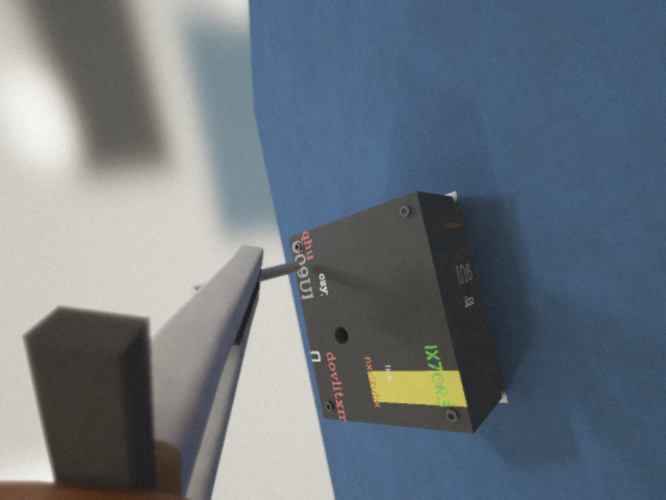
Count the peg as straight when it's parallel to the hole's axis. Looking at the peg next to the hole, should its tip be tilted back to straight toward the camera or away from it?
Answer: Its tip should be tilted back away from the camera.
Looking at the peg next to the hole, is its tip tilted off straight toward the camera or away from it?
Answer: Its tip is tilted off toward the camera.
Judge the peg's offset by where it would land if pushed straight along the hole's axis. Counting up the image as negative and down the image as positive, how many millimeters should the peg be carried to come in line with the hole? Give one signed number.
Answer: +32 mm
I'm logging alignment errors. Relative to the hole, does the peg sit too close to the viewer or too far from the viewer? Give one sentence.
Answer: It sits too far from the viewer.
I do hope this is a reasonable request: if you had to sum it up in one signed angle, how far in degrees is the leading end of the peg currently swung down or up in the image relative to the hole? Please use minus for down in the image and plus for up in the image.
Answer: +5°
